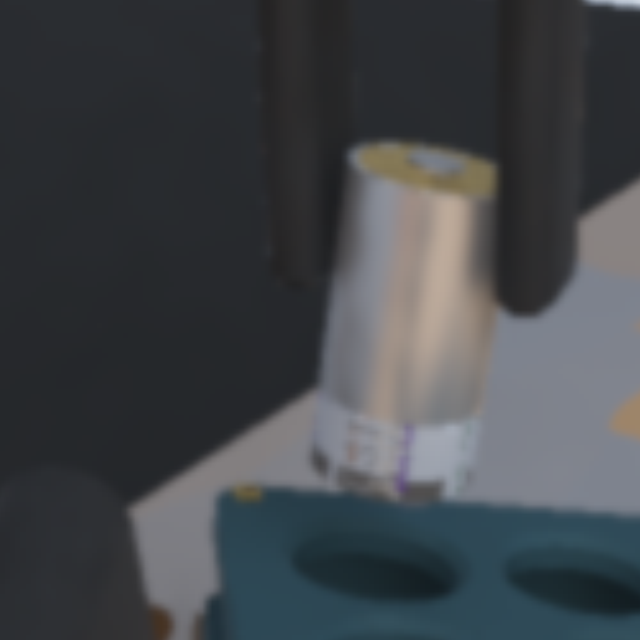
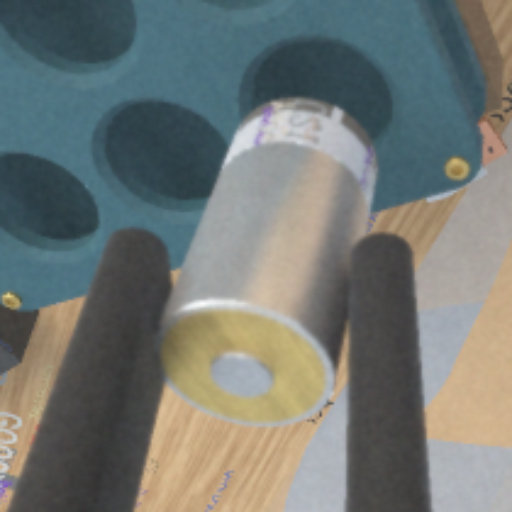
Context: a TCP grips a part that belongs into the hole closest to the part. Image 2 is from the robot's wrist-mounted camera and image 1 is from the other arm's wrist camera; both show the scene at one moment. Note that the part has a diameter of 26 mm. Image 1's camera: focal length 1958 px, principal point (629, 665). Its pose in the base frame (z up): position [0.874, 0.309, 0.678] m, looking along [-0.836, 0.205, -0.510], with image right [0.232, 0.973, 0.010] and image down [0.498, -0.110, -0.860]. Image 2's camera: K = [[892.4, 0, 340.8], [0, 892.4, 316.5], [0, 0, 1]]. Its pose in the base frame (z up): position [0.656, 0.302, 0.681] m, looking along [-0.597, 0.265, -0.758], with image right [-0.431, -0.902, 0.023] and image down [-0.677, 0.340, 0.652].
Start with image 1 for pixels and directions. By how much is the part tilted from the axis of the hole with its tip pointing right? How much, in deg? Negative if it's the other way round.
0

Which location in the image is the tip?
(390, 470)

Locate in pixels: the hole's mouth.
(377, 557)

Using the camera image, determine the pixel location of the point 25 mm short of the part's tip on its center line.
(411, 325)

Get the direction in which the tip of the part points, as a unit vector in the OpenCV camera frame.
[-0.19, 0.87, 0.46]

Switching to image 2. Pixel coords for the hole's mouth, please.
(319, 112)

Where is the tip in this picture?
(305, 160)

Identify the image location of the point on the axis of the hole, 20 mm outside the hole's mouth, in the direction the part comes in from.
(301, 174)

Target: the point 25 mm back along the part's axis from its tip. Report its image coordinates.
(278, 252)

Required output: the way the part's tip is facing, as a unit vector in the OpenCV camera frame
[0.15, -0.70, 0.69]

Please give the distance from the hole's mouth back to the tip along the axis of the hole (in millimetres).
16.0 mm

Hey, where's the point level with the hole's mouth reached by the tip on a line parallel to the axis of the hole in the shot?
(319, 111)

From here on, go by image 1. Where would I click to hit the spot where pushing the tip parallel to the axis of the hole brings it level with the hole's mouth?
(377, 557)
